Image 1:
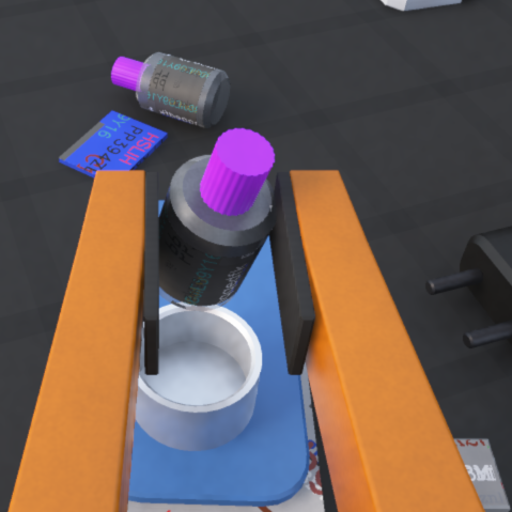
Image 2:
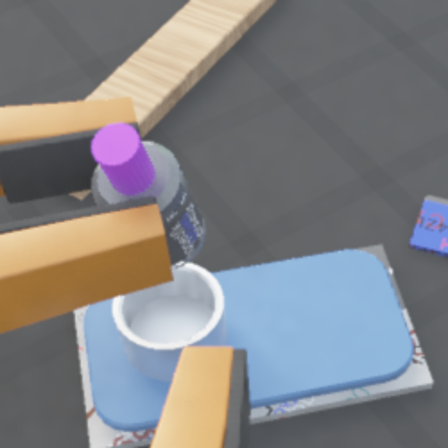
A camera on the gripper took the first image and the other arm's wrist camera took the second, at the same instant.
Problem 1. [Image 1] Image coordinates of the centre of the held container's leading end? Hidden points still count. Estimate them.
(191, 272)
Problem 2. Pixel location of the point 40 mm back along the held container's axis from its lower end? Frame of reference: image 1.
(243, 156)
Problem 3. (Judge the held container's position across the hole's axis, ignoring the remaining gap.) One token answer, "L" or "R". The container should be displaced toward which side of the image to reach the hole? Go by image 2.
L
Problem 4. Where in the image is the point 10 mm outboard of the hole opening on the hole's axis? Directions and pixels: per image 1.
(196, 327)
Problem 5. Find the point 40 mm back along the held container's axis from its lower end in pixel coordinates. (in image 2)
(117, 148)
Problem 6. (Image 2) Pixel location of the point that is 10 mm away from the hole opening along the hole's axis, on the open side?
(163, 281)
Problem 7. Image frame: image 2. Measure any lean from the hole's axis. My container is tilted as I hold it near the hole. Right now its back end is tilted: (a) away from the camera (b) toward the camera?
b
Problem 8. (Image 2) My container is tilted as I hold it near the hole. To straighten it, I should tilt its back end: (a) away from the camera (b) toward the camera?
a
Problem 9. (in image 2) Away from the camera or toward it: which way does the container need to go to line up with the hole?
toward
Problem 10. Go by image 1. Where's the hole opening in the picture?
(194, 353)
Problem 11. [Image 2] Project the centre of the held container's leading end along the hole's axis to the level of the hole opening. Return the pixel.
(179, 297)
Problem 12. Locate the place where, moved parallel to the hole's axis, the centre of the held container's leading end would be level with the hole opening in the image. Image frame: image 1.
(188, 340)
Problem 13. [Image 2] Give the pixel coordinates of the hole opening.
(168, 303)
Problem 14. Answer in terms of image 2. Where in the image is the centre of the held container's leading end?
(168, 238)
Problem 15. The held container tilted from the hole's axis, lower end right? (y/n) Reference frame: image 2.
Yes
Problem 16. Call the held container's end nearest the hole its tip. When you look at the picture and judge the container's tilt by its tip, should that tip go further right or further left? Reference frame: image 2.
The tip should go further left.
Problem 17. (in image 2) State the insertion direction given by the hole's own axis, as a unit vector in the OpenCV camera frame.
[-0.01, 0.50, 0.87]
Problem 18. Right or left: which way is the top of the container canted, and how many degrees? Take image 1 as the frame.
Right, 12 degrees
